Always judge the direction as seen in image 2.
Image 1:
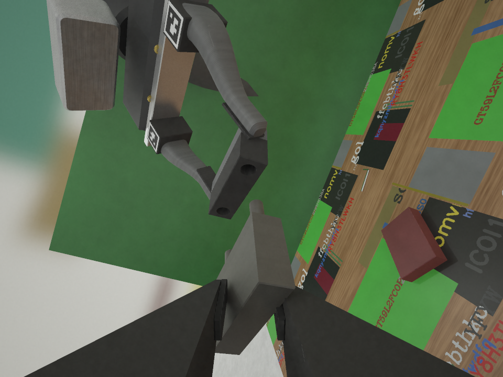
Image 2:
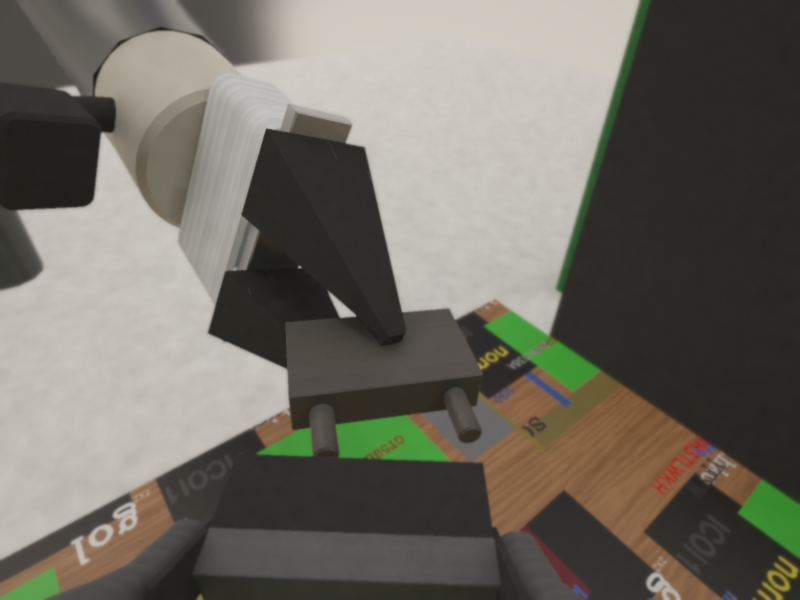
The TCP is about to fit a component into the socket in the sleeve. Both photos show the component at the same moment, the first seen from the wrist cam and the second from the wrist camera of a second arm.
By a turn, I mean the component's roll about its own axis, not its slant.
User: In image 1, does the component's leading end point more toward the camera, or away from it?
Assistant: Away
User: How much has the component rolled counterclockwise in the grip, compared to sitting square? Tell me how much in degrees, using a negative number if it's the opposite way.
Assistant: +21
